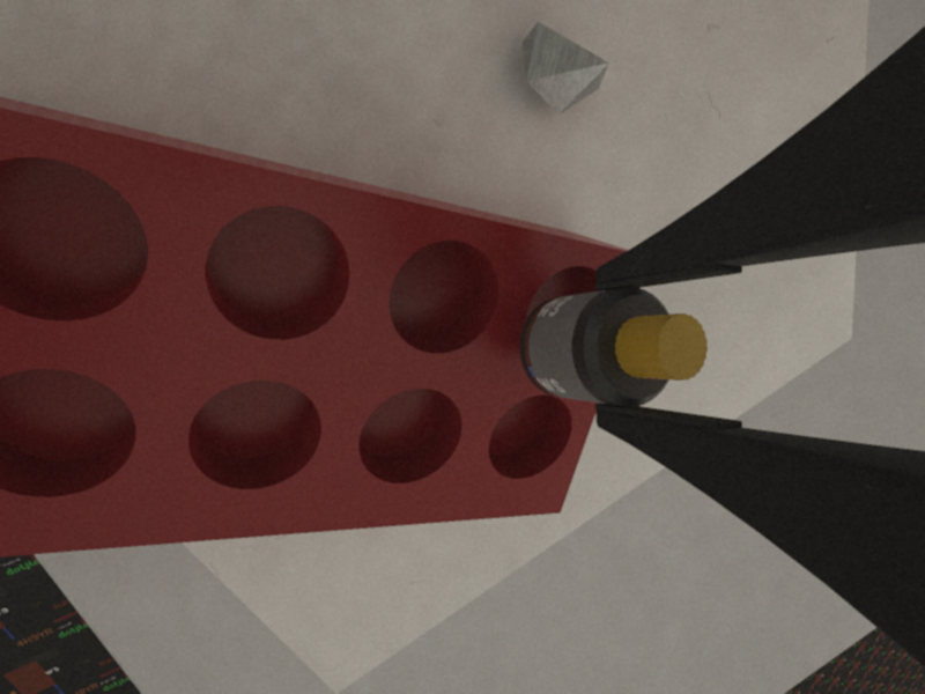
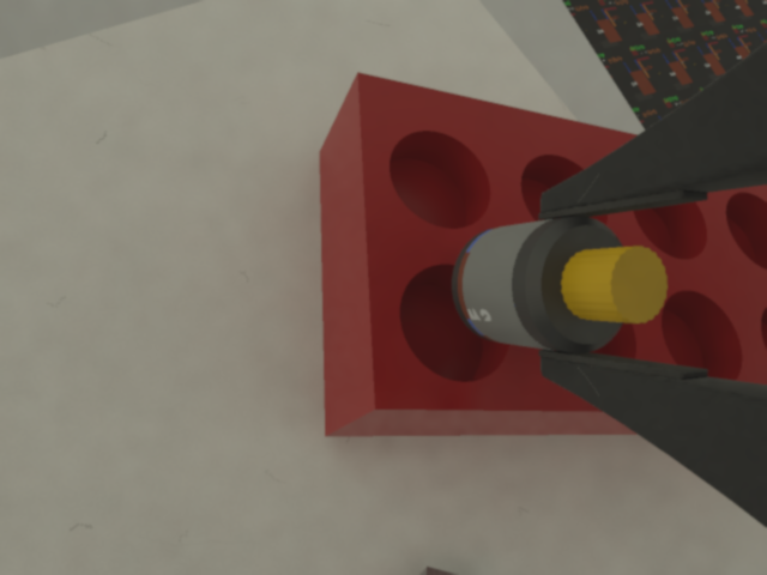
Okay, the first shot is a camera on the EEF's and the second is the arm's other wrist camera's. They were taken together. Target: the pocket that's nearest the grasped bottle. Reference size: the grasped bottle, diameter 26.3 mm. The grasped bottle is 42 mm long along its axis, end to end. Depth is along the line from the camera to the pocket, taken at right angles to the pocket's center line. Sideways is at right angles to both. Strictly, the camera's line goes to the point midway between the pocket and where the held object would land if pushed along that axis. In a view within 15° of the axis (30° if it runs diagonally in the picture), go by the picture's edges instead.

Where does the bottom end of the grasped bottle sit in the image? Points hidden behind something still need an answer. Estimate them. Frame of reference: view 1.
(558, 347)
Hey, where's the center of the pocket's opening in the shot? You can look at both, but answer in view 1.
(570, 316)
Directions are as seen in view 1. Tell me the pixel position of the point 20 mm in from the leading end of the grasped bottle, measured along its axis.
(607, 347)
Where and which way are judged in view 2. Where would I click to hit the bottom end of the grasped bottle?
(496, 284)
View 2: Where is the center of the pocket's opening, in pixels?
(456, 320)
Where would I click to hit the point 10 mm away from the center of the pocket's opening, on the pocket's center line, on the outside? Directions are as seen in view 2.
(477, 306)
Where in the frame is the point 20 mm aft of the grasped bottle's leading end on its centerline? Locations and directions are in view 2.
(553, 284)
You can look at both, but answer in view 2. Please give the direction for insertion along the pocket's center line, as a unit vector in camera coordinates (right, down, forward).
[-0.36, 0.37, 0.86]
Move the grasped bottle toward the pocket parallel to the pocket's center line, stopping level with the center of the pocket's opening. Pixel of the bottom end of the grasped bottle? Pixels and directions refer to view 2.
(479, 296)
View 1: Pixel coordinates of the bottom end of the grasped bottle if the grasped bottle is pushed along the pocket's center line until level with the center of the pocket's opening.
(542, 336)
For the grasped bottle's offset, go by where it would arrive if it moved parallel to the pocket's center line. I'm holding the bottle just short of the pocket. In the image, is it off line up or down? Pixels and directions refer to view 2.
up
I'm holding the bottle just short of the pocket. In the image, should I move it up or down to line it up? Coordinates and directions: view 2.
down
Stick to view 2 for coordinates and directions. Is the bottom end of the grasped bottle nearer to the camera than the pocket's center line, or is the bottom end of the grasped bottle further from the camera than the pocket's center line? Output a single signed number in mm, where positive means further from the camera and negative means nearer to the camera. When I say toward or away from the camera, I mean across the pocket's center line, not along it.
9.7
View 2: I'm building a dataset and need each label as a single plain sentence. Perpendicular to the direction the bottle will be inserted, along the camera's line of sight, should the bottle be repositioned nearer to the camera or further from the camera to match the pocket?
It should be repositioned nearer to the camera.
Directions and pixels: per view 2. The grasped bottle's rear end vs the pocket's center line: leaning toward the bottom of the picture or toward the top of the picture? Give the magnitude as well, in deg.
19 deg down
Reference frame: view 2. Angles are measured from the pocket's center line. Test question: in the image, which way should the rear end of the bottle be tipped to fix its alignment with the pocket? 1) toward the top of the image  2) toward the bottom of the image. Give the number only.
1
